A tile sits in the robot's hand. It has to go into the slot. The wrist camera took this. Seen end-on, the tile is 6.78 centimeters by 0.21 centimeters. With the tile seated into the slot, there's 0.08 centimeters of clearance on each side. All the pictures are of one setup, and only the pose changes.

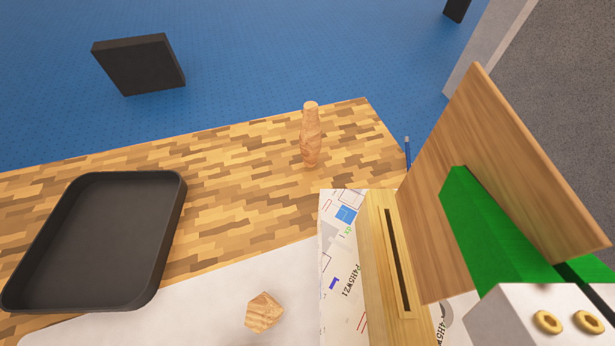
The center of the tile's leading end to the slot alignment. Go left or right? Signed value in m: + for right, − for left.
-0.0001
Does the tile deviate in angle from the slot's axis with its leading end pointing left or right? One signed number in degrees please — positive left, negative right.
0
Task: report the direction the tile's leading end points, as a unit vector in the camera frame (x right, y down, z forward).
[0.00, 0.58, 0.82]

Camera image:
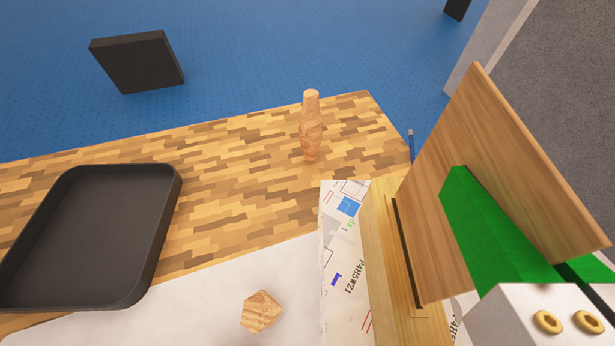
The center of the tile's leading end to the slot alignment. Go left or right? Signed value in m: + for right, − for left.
0.0000
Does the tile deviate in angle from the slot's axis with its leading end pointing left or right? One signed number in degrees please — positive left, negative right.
0
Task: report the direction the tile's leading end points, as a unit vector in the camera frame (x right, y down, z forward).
[0.00, 0.58, 0.82]

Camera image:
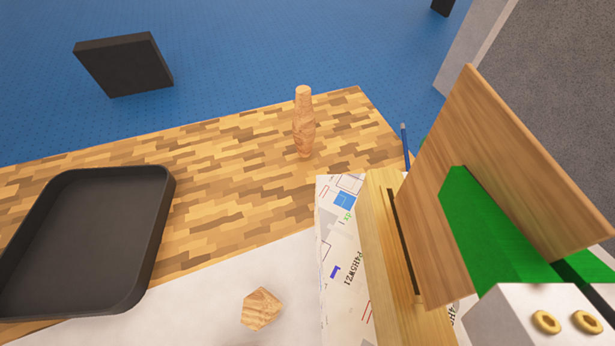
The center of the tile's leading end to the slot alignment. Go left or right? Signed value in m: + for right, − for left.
-0.0010
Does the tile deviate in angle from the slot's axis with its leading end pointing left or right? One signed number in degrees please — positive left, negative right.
0
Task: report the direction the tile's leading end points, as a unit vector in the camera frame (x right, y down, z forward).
[0.00, 0.62, 0.79]
